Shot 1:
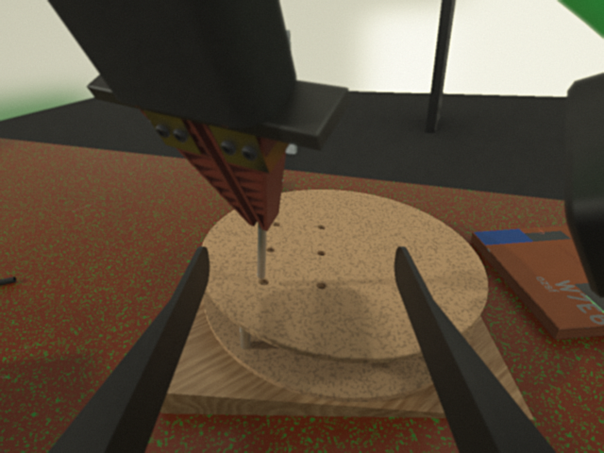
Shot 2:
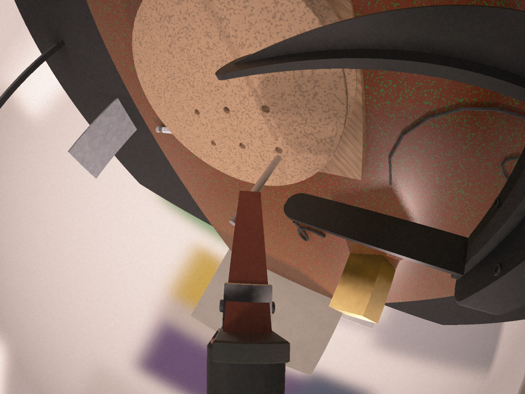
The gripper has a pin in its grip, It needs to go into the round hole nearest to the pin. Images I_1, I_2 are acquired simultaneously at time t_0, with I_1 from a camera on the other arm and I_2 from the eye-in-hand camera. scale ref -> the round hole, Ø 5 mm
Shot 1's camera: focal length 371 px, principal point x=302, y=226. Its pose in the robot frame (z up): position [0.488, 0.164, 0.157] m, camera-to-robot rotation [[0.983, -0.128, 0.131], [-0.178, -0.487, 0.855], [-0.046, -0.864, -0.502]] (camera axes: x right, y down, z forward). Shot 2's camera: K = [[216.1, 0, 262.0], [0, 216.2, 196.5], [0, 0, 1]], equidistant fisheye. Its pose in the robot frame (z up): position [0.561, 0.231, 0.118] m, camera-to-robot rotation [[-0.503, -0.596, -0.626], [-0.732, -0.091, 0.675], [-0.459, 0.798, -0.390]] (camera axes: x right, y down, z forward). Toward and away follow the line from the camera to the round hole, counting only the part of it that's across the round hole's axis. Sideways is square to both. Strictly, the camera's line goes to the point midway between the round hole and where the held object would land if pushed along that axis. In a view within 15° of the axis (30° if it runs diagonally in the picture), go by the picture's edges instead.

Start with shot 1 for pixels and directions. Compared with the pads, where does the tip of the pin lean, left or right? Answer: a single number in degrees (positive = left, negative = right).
1.7
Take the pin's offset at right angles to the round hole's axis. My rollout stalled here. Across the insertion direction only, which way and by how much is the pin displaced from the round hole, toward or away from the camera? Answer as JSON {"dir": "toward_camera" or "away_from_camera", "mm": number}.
{"dir": "toward_camera", "mm": 2}
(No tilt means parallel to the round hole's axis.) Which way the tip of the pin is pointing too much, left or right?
It points too much to the left.
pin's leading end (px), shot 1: x=261, y=278
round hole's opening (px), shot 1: x=264, y=281
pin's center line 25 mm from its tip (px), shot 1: x=262, y=235
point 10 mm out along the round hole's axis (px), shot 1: x=264, y=265
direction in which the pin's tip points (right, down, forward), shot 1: [-0.08, 0.85, 0.52]
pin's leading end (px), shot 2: x=279, y=156
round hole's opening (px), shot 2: x=278, y=150
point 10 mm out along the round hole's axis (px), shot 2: x=270, y=161
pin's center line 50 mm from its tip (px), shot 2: x=234, y=221
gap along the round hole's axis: 4 mm
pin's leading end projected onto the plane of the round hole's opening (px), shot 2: x=282, y=152
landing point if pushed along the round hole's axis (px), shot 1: x=261, y=284
